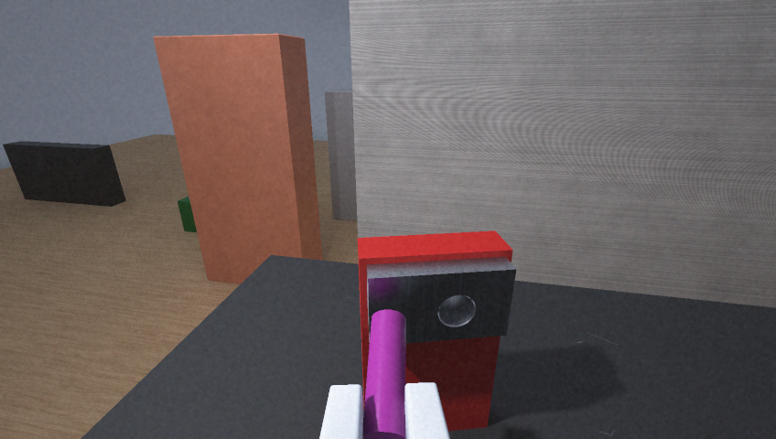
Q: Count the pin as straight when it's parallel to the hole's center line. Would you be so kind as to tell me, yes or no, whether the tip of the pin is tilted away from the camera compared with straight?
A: No
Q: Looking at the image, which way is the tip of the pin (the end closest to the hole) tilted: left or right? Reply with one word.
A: right
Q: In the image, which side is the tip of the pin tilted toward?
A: Right
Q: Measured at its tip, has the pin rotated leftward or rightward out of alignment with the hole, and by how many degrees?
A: Rightward, 14°
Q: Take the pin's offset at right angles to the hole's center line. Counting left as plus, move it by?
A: -25.8 mm
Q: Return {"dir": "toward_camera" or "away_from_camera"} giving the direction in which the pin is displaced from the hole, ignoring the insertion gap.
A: {"dir": "toward_camera"}
